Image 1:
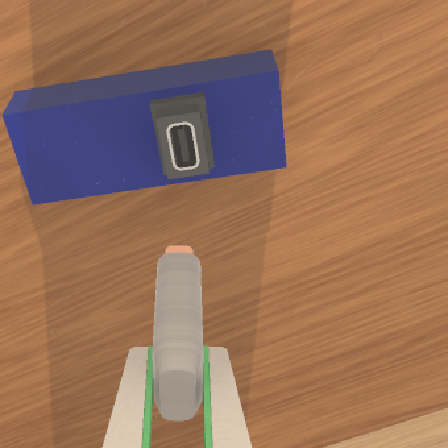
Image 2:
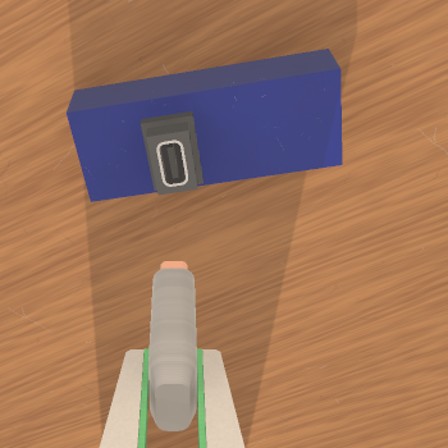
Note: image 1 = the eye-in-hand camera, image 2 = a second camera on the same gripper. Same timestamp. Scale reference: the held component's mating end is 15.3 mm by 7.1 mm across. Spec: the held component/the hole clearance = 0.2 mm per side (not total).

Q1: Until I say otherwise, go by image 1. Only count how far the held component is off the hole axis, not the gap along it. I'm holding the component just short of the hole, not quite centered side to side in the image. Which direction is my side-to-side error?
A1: Leftward.
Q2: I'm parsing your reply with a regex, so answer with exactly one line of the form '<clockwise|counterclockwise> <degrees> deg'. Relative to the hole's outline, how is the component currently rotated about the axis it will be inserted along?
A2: clockwise 9.3 deg
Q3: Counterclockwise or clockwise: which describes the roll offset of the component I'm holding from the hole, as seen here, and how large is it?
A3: Clockwise, 9.3°.
